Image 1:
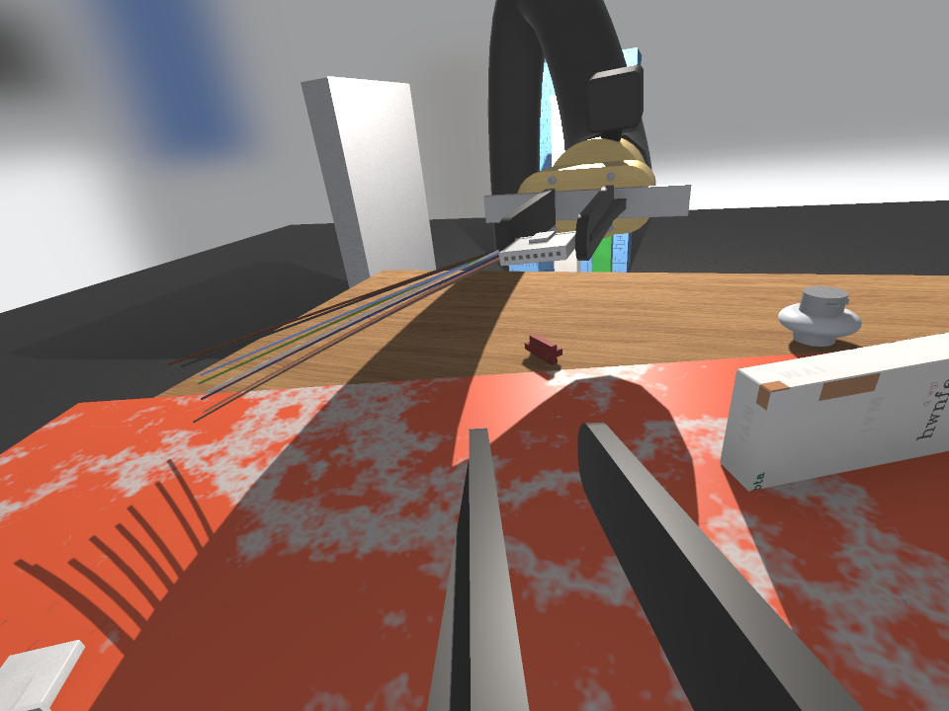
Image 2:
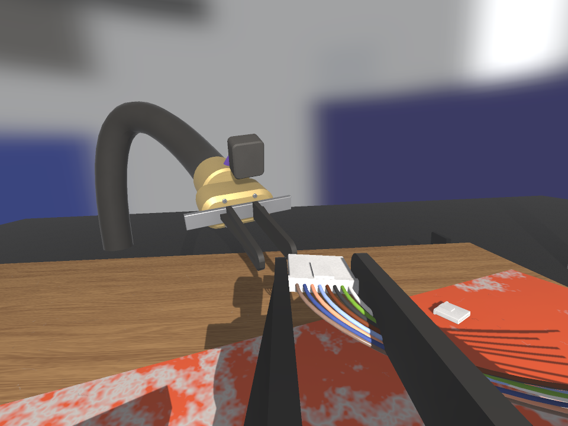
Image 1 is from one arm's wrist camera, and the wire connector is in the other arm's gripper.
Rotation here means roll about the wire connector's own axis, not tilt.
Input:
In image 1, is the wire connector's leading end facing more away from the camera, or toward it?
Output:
Toward
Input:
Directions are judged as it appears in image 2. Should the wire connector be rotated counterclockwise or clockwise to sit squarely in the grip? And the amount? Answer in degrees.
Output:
Counterclockwise, 6°
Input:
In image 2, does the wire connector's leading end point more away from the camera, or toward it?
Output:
Away
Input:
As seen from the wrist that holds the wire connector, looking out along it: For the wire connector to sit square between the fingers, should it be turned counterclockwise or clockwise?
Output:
Counterclockwise
